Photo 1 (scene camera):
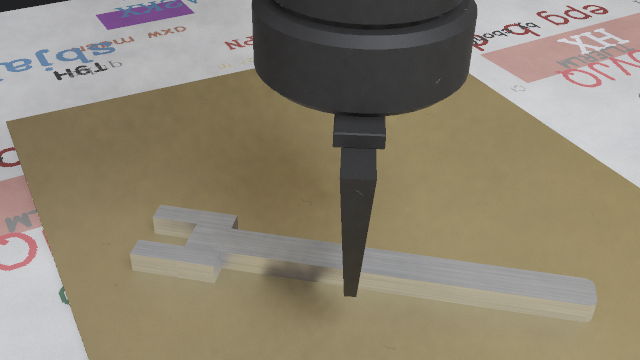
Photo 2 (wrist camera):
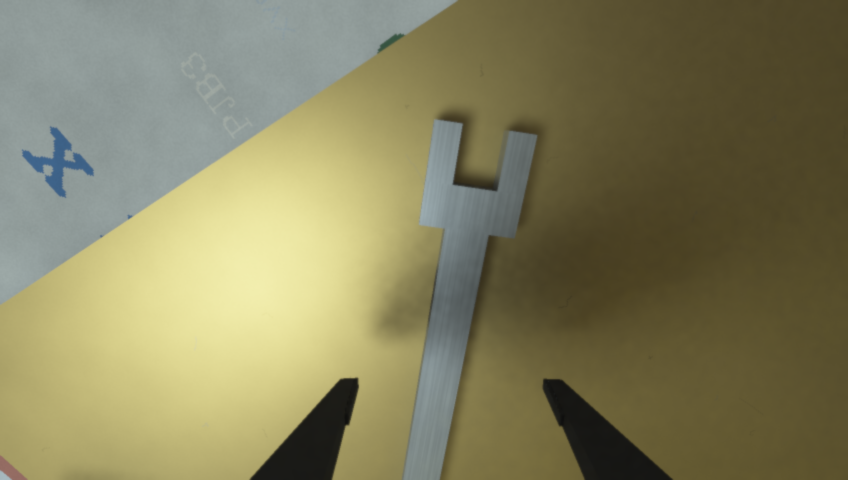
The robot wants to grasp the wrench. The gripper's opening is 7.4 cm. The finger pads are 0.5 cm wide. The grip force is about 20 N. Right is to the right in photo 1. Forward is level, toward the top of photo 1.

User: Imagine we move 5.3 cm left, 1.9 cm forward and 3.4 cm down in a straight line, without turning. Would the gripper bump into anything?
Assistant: Yes
